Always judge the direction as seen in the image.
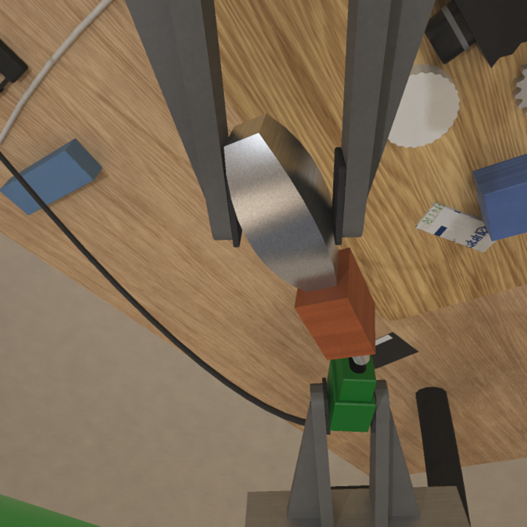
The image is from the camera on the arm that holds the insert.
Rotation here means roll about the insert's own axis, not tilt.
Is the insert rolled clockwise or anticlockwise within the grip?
clockwise

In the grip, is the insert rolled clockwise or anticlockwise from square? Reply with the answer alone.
clockwise
